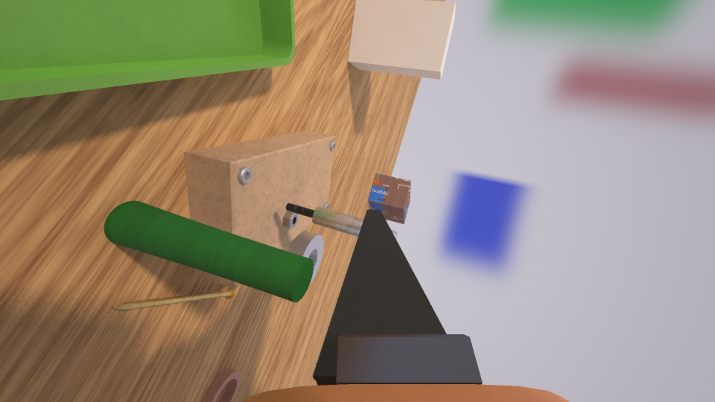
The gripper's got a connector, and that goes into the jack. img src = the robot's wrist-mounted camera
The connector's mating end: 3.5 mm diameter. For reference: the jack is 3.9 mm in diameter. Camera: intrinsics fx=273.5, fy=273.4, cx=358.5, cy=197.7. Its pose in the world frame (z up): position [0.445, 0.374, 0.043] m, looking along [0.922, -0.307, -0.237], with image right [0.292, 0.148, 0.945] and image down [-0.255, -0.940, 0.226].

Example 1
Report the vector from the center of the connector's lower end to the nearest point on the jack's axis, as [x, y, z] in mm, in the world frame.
[15.9, -13.7, 0.0]
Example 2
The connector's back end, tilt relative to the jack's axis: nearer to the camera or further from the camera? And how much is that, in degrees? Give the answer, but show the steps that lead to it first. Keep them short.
Tip at (287, 206)
30 mm back along its center line: (351, 225)
If it were straight, that would be at (351, 223)
The difference has a component of 0.5 px further from the camera
At about 0.58 px/mm, that's 0.5 / 0.58 = 0.9 mm
Its back end leans asin(0.9 / 30) = 2° that way, so its tip points nearer to the camera
=> Further, 2°
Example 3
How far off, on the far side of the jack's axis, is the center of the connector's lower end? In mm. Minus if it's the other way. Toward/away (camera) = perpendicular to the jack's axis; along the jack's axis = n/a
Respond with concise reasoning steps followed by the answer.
Tip at (287, 206), jack at (294, 220)
Gap along the axis ≈ 4.3 mm
Pushed straight in, it lands at (278, 204)
Its miss has a component of 20.0 px nearer to the camera
Scale that way ≈ 0.99 px/mm
Offset = 20.0 / 0.99 = 20.2 mm
=> -20.2
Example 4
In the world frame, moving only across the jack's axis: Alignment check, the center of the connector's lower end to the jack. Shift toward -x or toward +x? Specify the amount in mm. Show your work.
Move toward the bottom of the picture ≈ 5.5 mm, along [-0.43, -0.90, 0.00]
Move further from the camera ≈ 20.2 mm, along [0.90, -0.43, 0.00]
x: 5.5 × -0.43 + 20.2 × 0.9 = 15.8 mm
=> +x, 15.8 mm
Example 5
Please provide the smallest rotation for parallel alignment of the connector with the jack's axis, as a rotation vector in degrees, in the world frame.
[-2, -1, 0]
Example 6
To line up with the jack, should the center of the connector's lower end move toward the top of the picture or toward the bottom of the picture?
Down
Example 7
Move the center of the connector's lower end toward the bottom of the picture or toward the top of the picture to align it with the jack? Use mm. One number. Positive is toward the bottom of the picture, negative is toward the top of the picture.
+5.5
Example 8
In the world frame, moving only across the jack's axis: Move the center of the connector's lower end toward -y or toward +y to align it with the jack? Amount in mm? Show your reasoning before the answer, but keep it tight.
Move toward the bottom of the picture ≈ 5.5 mm, along [-0.43, -0.90, 0.00]
Move further from the camera ≈ 20.2 mm, along [0.90, -0.43, 0.00]
y: 5.5 × -0.9 + 20.2 × -0.43 = -13.6 mm
=> -y, 13.6 mm
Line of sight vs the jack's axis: 65°
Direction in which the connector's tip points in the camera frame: [-0.94, -0.26, 0.21]
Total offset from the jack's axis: 21.0 mm
